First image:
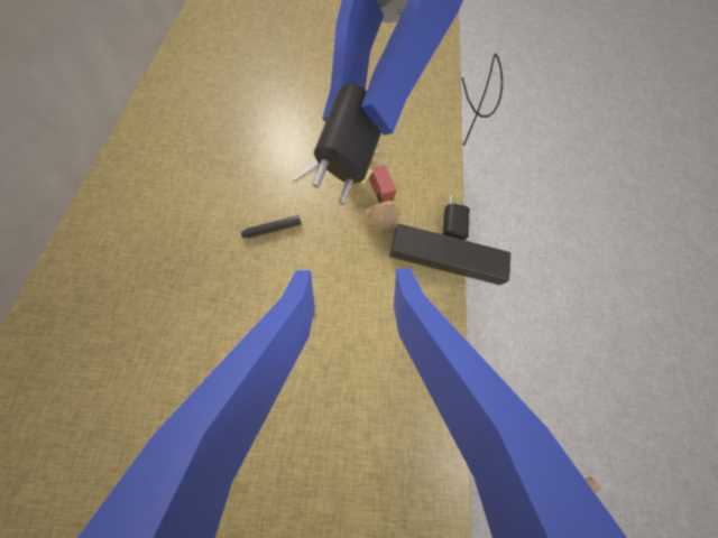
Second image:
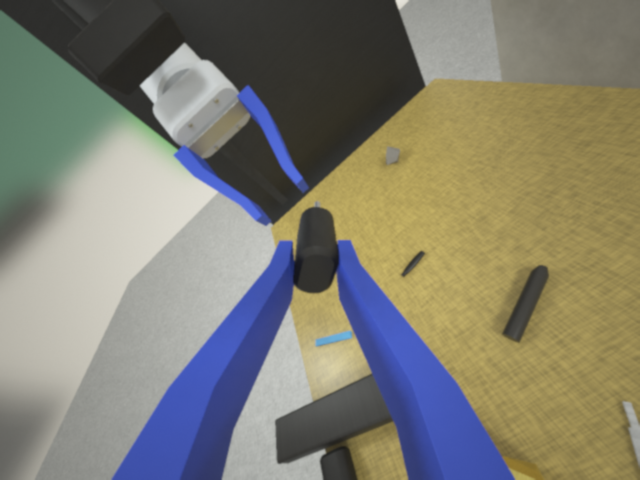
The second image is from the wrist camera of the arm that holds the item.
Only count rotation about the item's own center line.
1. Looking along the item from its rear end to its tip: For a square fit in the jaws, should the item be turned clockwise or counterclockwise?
counterclockwise

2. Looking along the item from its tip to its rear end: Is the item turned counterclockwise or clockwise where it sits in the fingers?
counterclockwise

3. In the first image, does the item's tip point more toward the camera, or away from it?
toward
